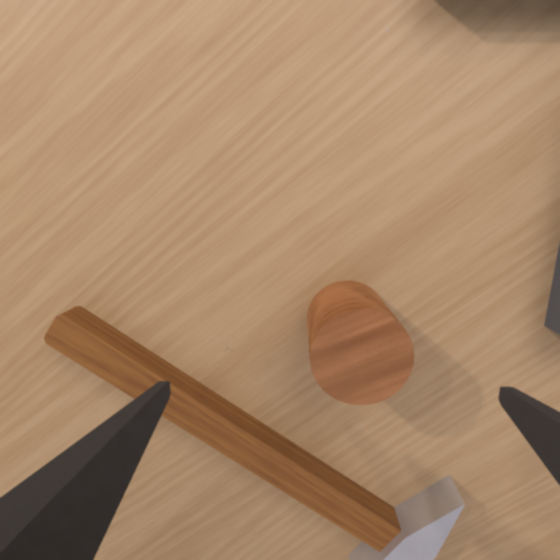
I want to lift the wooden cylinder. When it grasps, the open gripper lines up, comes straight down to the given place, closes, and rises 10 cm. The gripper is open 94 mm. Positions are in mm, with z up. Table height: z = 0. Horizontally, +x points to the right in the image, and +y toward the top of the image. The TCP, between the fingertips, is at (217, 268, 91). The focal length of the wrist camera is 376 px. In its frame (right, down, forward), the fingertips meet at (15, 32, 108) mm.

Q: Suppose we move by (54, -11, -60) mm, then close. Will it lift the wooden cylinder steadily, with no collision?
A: No

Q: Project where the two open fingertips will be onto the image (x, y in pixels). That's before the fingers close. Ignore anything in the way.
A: (334, 345) and (551, 347)
